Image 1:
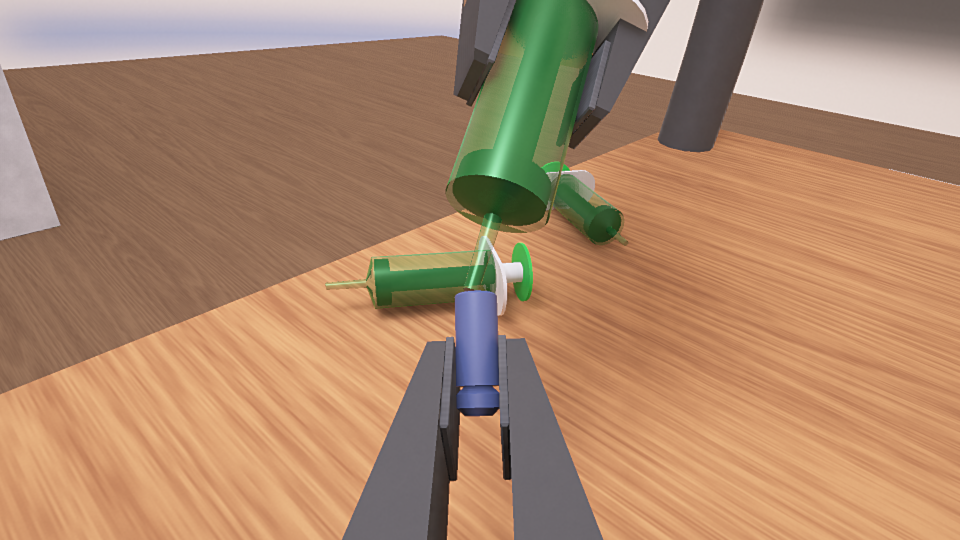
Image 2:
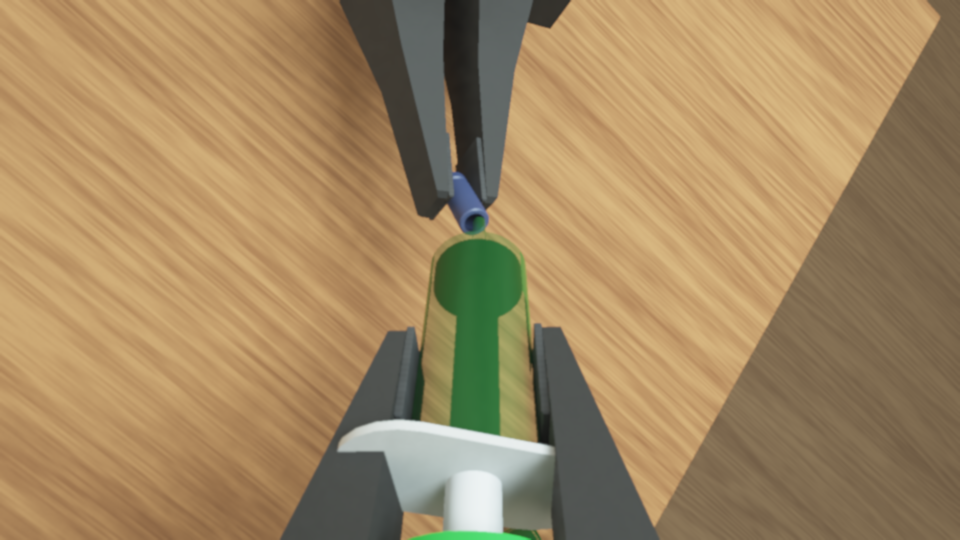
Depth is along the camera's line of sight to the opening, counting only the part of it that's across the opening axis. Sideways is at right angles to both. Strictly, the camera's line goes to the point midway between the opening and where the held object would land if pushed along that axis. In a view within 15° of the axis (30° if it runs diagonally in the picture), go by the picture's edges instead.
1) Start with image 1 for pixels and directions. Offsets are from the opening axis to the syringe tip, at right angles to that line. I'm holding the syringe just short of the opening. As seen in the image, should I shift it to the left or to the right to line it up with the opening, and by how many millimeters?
To the right, 1.0 mm
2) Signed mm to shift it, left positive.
-1.0 mm
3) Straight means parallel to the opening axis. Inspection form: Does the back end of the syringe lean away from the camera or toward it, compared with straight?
The back end leans 7° away from the camera.
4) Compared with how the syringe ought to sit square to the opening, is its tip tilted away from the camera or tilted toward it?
Toward it
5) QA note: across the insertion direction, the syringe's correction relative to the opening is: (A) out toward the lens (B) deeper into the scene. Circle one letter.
B
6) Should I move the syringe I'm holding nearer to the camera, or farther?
I should move it farther.
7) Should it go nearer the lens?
No
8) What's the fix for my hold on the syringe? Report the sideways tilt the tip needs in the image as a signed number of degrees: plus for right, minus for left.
17°
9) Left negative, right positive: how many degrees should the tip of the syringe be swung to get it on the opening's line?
17°
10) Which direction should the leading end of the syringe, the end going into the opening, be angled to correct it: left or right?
right
